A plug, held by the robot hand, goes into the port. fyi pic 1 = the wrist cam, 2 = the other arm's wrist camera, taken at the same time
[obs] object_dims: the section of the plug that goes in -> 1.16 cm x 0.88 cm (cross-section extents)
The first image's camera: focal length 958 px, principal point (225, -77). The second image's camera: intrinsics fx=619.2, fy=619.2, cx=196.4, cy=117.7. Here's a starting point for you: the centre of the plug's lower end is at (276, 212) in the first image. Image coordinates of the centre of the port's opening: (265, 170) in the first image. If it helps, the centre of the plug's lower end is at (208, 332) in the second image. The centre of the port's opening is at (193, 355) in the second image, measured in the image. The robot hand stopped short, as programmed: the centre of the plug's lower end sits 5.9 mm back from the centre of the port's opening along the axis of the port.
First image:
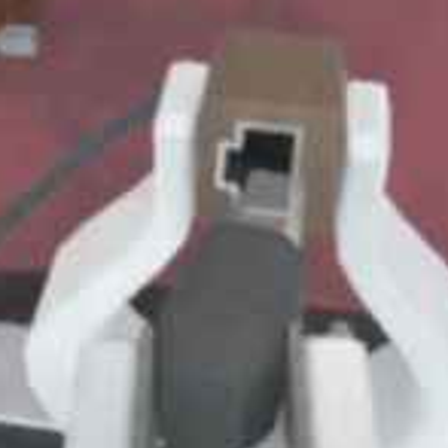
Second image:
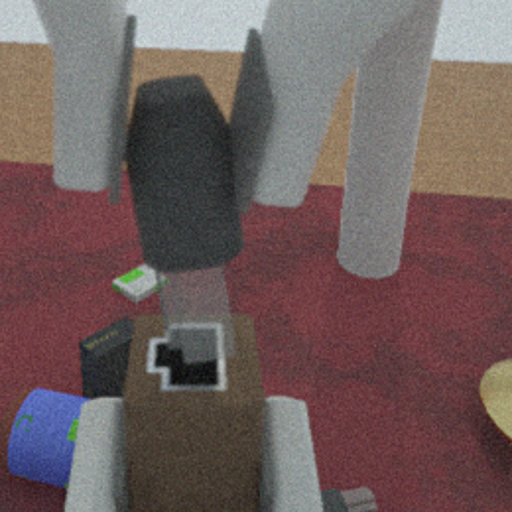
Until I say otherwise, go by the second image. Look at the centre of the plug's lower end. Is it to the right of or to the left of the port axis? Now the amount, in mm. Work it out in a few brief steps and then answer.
Tip at (208, 332), port at (193, 355)
Gap along the axis ≈ 5.9 mm
Pushed straight in, it lands at (208, 366)
Its miss has a component of 14.4 px right
Scale that way ≈ 6.92 px/mm
Offset = 14.4 / 6.92 = 2.1 mm
Answer: 2.1 mm right

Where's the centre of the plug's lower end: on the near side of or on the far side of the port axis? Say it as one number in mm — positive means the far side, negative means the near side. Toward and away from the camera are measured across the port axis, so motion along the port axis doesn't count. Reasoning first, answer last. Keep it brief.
The second image: tip at (208, 332), port at (193, 355)
The first image: tip at (276, 212), port at (265, 170)
Let g be the gap along the axis, d the offset away from the second image's camera, and s the offset to the right in the second image
s ≈ 2.1 mm
In the second image it looks 2.9 mm out along the axis: 0.76 g + 0.65 d - 0.01 s = 2.9
In the first image it looks 5.1 mm out along the axis: 0.52 g - 0.85 d - 0.03 s = 5.1
Solving: g = 5.9 mm, d = -2.4 mm
Answer: -2.4

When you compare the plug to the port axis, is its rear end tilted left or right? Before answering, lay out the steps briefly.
Tip at (208, 332)
30 mm back along its center line: (176, 132)
If it were straight, that would be at (210, 131)
The difference has a component of 33.9 px left
At about 8.09 px/mm, that's 33.9 / 8.09 = 4.2 mm
Its rear end leans asin(4.2 / 30) = 8° that way, so its tip points right
Answer: left

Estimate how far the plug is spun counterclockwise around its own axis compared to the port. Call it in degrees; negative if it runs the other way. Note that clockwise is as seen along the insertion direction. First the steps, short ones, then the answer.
Across its tip, its midline runs from (177, 337) to (239, 328)
Matched to the port, that would run from (177, 336) to (239, 328)
So it's rolled about 2° counterclockwise
Answer: 2
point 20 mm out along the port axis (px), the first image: (252, 263)
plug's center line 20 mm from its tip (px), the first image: (239, 311)
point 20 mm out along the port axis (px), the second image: (193, 235)
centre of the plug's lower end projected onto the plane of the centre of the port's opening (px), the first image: (279, 187)

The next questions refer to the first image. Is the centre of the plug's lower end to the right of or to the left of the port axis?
right

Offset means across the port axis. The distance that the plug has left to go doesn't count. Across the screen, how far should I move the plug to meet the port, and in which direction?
2.1 mm to the left

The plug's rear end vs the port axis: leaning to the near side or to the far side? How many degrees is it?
1° to the near side

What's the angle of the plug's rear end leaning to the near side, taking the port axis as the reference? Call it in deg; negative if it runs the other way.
1
